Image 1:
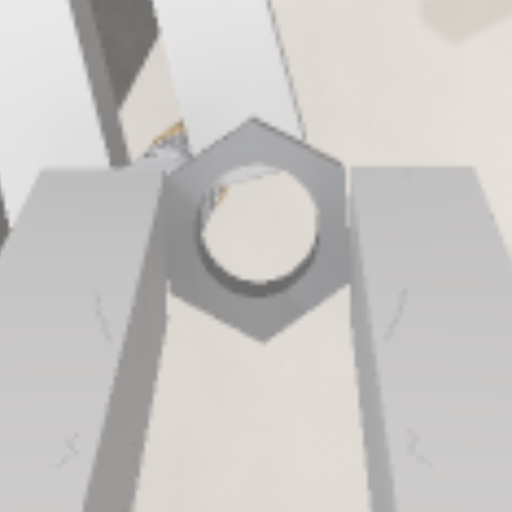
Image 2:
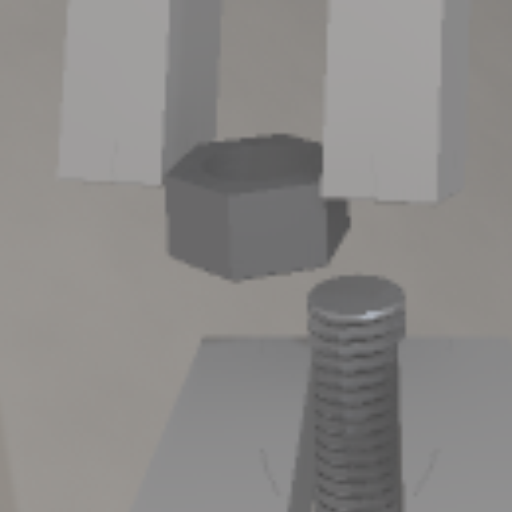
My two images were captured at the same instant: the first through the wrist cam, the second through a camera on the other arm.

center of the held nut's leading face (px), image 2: (261, 244)
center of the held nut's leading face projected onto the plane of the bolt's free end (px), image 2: (262, 282)
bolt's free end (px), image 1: (157, 207)
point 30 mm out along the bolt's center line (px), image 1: (122, 251)
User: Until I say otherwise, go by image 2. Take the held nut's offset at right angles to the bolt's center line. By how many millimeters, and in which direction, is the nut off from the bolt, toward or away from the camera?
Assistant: 4 mm away from the camera
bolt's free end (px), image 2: (355, 294)
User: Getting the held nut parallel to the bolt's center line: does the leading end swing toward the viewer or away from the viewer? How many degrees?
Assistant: 0°
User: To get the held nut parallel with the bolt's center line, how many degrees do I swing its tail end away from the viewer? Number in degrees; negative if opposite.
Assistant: 0
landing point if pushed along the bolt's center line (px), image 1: (260, 214)
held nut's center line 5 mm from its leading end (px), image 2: (259, 196)
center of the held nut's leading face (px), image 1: (259, 219)
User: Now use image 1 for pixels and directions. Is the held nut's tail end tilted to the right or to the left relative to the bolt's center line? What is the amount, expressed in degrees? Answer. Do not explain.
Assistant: 0°
